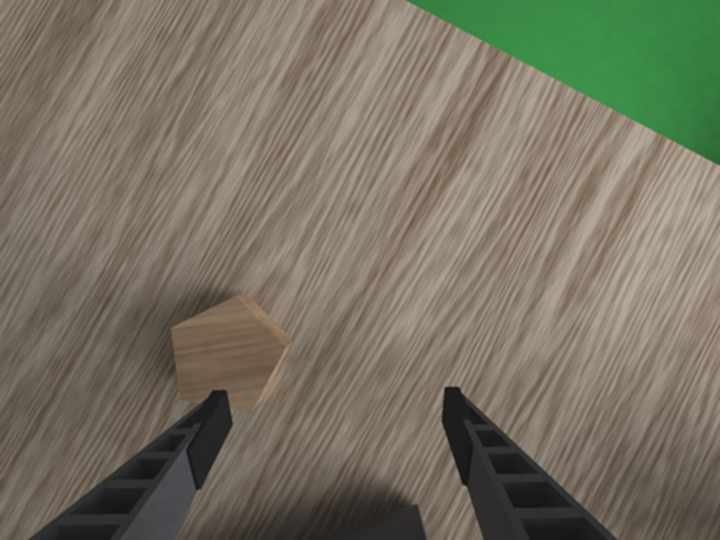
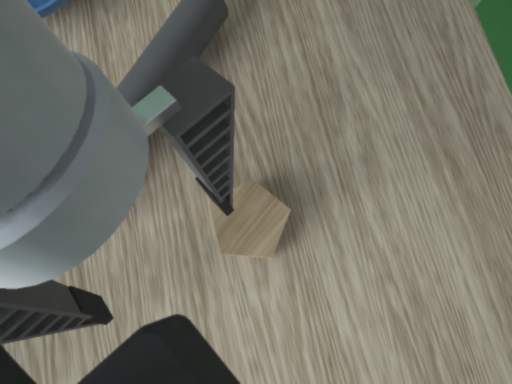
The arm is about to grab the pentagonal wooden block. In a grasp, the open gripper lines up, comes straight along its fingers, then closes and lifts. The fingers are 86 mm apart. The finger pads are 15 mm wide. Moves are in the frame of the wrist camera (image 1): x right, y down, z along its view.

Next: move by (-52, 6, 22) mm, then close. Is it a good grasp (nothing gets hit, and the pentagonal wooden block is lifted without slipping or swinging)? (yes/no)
yes

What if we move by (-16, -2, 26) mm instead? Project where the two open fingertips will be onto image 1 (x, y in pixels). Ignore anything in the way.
(221, 378) and (396, 376)
